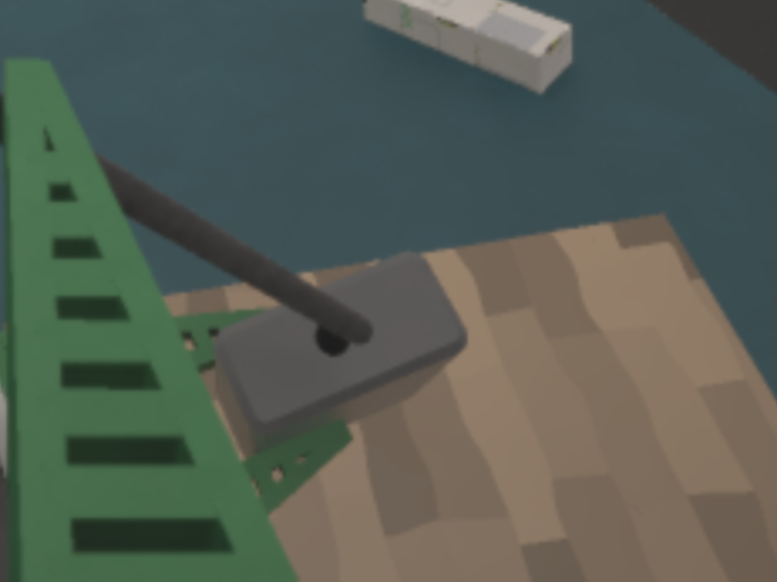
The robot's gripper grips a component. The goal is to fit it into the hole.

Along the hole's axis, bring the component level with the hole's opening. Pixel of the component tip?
(343, 357)
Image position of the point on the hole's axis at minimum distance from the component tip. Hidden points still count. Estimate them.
(346, 308)
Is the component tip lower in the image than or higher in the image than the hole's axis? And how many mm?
lower, 3.4 mm
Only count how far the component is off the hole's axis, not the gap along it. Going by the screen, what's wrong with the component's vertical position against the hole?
It's low
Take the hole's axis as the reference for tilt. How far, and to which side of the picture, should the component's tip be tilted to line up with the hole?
27° to the left
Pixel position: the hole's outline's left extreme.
(314, 338)
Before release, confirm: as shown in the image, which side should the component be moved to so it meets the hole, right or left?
Left
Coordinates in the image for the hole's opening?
(332, 338)
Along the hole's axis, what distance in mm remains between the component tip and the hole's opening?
Hard to tell when looking along the axis: about 16 to 40 mm. A look from the side would settle it.
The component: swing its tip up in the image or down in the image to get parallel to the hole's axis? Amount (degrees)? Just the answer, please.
up, 5°
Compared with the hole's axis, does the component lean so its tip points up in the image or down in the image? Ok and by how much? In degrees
down, 5°
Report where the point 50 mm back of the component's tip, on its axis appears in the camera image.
(210, 243)
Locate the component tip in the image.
(358, 330)
